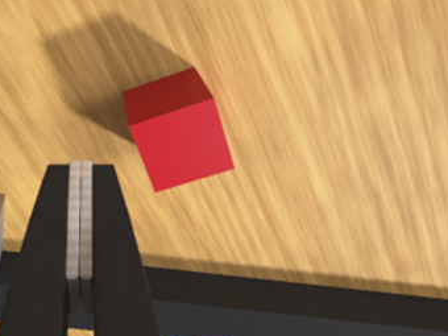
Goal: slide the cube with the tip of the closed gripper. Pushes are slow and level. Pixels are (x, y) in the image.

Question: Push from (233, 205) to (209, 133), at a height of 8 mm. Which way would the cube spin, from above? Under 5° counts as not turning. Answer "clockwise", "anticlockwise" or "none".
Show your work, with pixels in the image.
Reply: In the image, it goes mostly up.
The center of mass is at (175, 127). Projected to the push's height, it's at (171, 118).
The push's line passes right of the center of mass.
Pushing up, right of the center of mass, turns it counterclockwise.
Answer: anticlockwise
